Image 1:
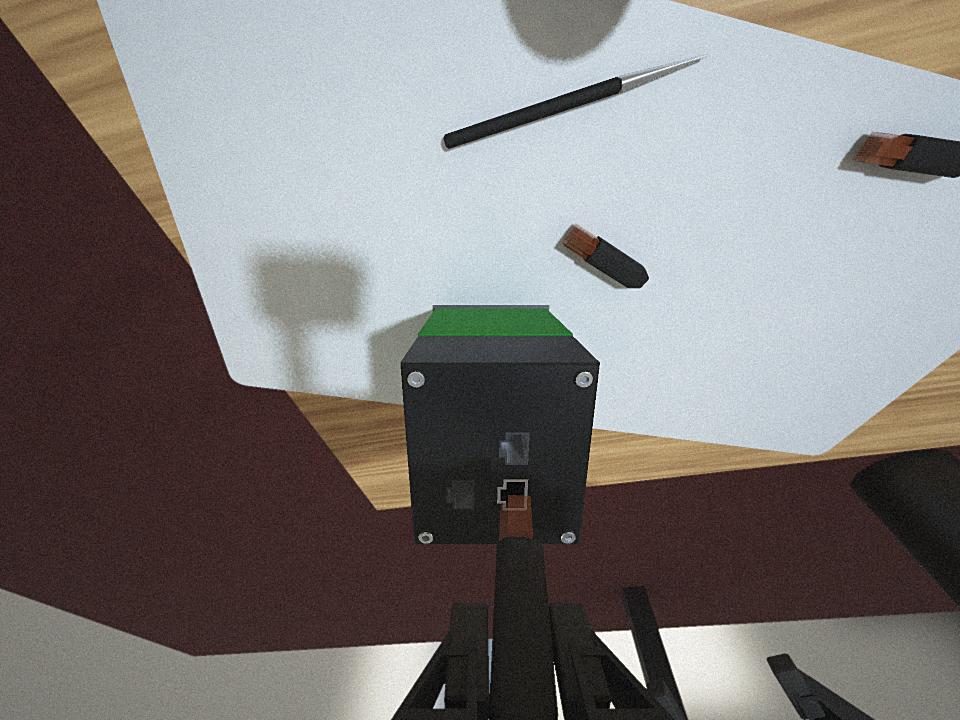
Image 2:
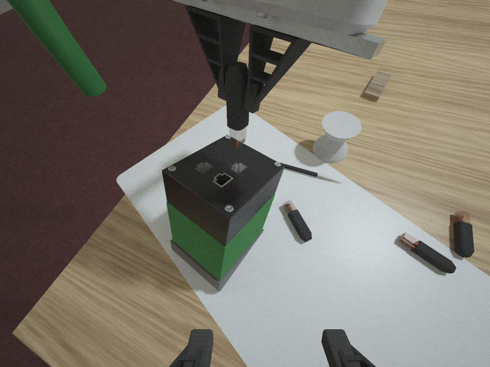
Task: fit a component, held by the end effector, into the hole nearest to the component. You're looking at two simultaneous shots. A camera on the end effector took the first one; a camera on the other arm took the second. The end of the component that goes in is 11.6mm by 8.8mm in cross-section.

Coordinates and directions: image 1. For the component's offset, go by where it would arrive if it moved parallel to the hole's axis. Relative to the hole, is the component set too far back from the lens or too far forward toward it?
Too far back from the lens, 4.2 mm.
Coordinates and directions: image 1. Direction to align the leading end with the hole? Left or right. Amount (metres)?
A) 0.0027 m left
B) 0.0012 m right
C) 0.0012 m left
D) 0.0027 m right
D
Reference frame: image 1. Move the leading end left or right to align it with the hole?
Right
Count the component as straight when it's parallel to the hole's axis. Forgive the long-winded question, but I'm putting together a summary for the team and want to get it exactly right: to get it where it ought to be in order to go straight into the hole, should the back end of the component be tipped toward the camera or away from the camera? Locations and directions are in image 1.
Toward
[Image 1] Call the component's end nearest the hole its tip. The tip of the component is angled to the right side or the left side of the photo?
It is angled to the right side.
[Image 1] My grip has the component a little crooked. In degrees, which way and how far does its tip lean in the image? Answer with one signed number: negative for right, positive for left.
-6°
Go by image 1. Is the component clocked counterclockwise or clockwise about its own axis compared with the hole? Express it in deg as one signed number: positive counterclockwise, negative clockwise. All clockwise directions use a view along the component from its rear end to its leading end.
0
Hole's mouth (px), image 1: (516, 448)
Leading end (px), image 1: (518, 509)
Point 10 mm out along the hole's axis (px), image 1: (519, 465)
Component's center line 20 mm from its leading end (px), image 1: (519, 572)
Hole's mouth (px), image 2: (239, 167)
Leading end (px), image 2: (237, 143)
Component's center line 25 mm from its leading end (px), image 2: (238, 111)
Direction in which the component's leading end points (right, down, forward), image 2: [-0.03, 0.70, 0.71]
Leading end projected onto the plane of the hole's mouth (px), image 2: (234, 169)
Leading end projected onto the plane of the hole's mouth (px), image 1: (511, 459)
